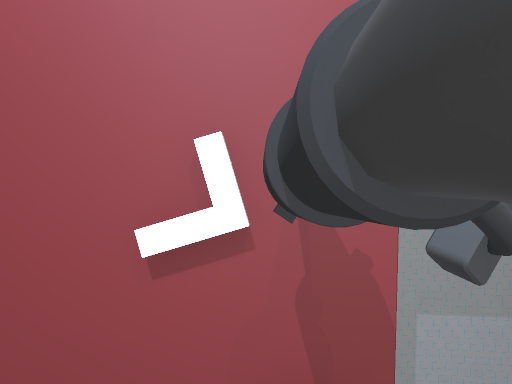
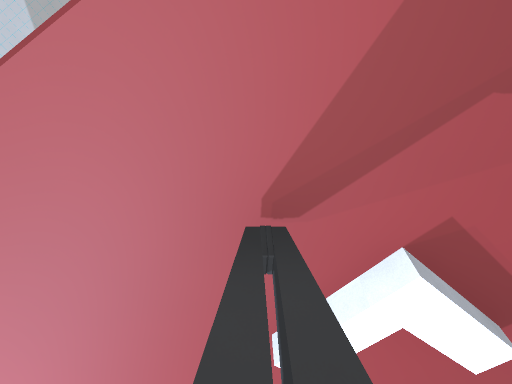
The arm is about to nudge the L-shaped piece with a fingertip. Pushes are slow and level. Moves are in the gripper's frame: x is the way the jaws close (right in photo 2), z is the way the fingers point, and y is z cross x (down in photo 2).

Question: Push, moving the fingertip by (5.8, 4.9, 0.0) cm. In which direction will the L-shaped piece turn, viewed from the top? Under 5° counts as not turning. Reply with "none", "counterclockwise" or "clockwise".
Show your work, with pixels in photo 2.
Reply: The push goes from (264, 233) to (370, 303).
In photo 2, it goes mostly right.
The center of mass is at (399, 323). Projected to the push's height, it's at (397, 319).
The push's line passes through the center of mass.
Pushing right, through the center of mass, slides it with almost no turn.
Answer: none

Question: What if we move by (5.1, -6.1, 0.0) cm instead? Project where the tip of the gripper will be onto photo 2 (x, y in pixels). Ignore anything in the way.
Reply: (426, 94)
